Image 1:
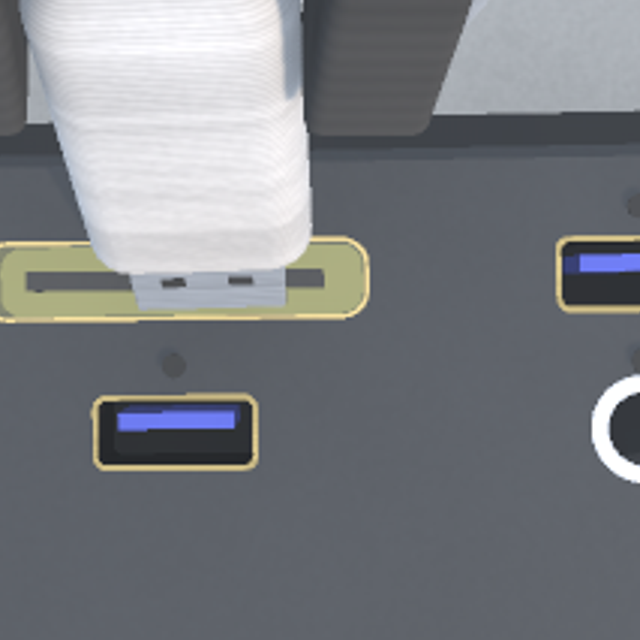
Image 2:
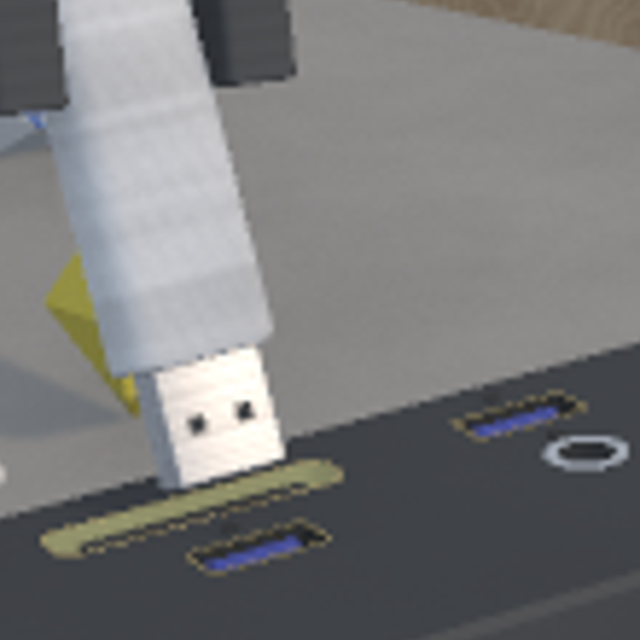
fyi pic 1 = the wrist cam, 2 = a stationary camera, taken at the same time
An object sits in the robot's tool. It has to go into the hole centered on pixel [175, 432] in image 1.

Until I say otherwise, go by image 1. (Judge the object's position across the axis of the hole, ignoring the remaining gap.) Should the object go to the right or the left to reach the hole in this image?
The left
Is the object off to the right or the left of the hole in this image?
The right
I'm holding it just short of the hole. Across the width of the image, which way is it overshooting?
To the right.
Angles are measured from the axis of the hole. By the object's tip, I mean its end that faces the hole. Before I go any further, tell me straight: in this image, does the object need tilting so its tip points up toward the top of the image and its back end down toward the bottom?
Yes
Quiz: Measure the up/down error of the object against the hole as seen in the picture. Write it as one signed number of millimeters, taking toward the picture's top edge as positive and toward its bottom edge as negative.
+12 mm
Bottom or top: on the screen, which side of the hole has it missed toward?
top
